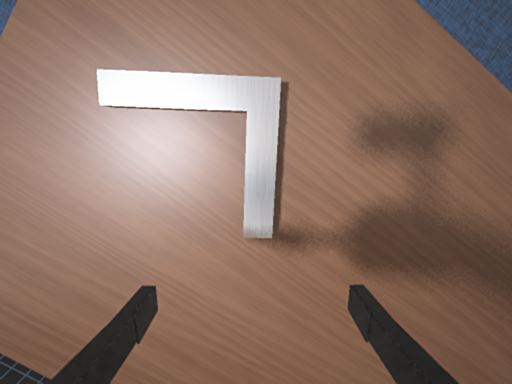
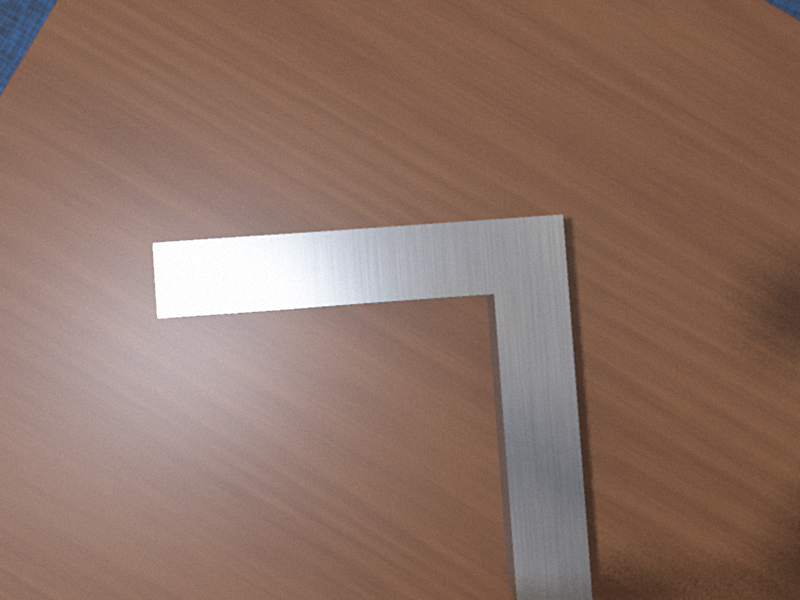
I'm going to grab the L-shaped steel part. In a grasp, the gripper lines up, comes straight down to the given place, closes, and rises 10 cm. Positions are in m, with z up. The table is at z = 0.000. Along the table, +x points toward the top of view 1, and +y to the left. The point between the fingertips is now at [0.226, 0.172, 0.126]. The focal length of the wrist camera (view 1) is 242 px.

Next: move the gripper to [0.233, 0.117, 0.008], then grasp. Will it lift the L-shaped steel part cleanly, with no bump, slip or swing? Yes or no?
No

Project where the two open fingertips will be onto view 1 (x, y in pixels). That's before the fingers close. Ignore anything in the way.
[253, 219] and [358, 219]

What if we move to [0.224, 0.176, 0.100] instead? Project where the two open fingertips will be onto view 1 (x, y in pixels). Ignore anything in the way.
[165, 277] and [327, 276]

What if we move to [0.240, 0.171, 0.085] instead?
[177, 245] and [329, 244]

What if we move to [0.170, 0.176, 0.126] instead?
[158, 378] and [334, 377]

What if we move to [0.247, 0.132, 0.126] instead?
[227, 263] and [423, 263]

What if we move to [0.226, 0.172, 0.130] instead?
[154, 302] and [351, 301]

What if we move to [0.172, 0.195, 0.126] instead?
[126, 376] and [303, 375]

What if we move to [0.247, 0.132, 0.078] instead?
[234, 231] and [379, 231]
